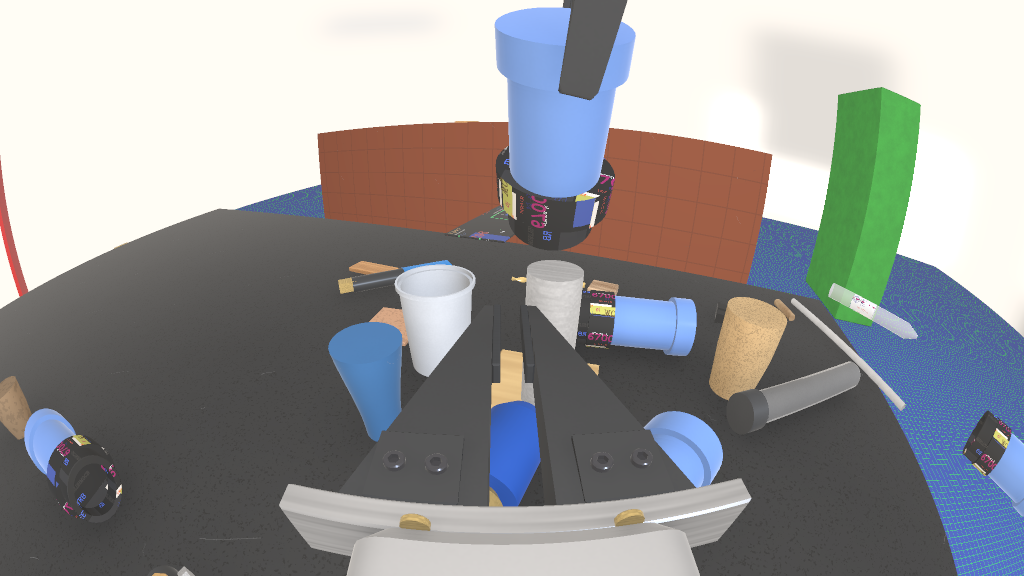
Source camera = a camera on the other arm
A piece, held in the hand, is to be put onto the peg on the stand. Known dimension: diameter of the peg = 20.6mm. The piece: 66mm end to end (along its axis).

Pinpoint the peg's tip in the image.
[555, 270]
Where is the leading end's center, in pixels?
[550, 217]
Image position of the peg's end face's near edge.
[555, 281]
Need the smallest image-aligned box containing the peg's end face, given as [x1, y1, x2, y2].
[527, 260, 584, 281]
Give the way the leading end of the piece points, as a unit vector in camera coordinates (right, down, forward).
[0.02, 0.53, 0.85]
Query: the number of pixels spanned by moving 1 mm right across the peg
2.8
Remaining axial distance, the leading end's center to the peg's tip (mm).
19.4 mm
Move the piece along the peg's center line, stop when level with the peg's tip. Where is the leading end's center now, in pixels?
[547, 270]
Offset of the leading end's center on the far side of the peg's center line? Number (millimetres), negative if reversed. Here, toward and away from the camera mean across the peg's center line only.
-0.9
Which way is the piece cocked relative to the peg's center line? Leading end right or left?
left
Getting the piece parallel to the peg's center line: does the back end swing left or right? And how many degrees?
left, 2°
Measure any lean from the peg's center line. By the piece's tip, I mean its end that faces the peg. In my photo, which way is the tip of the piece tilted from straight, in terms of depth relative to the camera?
Away from the camera
